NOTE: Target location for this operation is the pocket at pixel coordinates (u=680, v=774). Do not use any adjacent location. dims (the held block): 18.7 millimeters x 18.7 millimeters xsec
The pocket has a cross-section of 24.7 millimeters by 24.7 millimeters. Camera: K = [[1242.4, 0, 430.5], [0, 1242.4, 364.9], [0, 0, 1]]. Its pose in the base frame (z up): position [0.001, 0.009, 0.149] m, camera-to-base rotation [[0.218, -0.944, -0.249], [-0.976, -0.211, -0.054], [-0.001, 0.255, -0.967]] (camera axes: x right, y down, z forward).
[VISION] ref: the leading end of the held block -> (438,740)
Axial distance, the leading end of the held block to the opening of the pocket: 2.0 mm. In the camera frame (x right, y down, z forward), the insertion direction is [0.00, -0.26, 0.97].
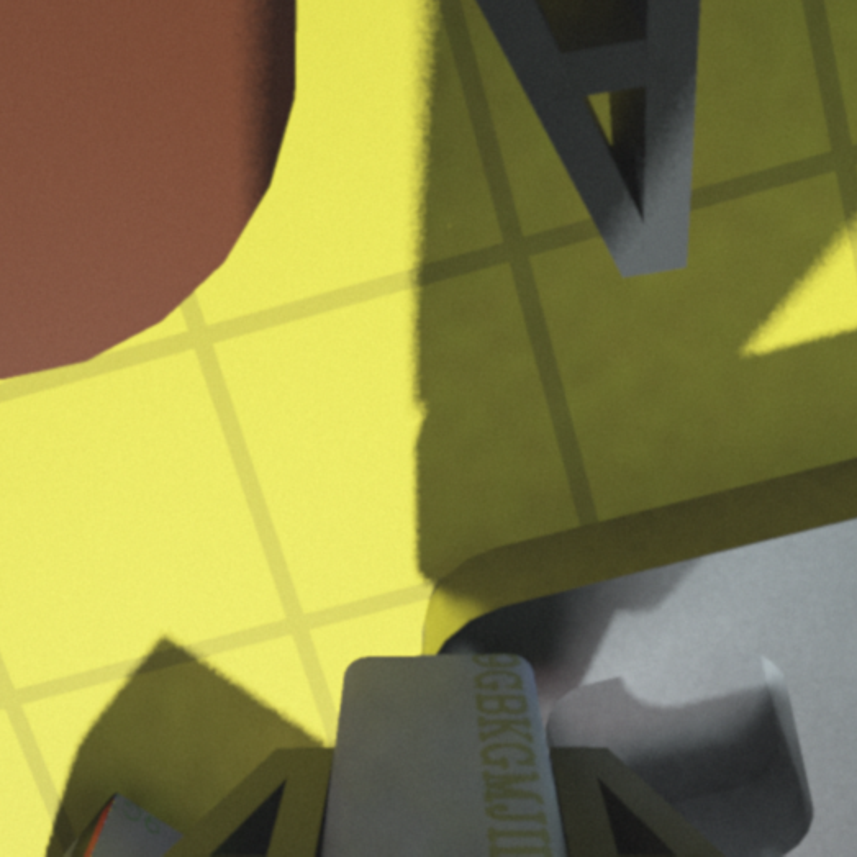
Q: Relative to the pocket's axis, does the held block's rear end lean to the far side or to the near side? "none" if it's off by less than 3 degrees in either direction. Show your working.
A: If it were straight, the held block would be seen about 32° from end-on
It's seen about 31° from end-on
Its rear end leans 32 - 31 = 1° to the near side, so its tip points to the far side
Answer: none
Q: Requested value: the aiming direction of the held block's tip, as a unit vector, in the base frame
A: [-0.01, 0.01, -1.00]
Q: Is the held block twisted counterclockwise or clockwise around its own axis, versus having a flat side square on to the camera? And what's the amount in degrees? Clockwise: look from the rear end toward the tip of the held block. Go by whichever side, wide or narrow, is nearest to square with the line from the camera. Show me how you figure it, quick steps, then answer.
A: Across its tip, its midline runs from (344,741) to (533,739)
Square to the camera, that would run from (344,743) to (533,737)
So it's rolled about 1° clockwise
Answer: clockwise, 1 degree
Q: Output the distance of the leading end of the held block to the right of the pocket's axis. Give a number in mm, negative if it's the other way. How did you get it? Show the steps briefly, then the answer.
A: Tip at (438,740), pocket at (680,774)
Gap along the axis ≈ 2.0 mm
Pushed straight in, it lands at (438,729)
Its miss has a component of 230.5 px left
Scale that way ≈ 9.89 px/mm
Offset = 230.5 / 9.89 = 23.3 mm
Answer: -23.3
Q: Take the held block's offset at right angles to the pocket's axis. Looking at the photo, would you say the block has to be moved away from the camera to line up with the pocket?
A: Yes
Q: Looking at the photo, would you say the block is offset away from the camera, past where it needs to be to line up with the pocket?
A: No
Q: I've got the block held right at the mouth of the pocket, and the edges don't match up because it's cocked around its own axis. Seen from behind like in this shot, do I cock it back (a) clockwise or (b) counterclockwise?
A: b
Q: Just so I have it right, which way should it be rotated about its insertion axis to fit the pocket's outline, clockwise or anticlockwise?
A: Anticlockwise
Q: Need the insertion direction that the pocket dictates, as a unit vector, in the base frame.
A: [0.00, 0.00, -1.00]
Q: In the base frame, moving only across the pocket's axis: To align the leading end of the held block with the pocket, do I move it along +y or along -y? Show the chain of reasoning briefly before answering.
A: Move right ≈ 23.3 mm, along [0.39, -0.92, 0.00]
Move to the far side ≈ 9.4 mm, along [-0.92, -0.39, 0.00]
y: 23.3 × -0.92 + 9.4 × -0.39 = -25.1 mm
Answer: -y
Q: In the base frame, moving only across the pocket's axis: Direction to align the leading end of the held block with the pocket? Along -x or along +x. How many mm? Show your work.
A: Move right ≈ 23.3 mm, along [0.39, -0.92, 0.00]
Move to the far side ≈ 9.4 mm, along [-0.92, -0.39, 0.00]
x: 23.3 × 0.39 + 9.4 × -0.92 = 0.4 mm
Answer: +x, 0.4 mm
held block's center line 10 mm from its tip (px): (440,799)
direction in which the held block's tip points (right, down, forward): [-0.01, -0.25, 0.97]
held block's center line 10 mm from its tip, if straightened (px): (439,800)
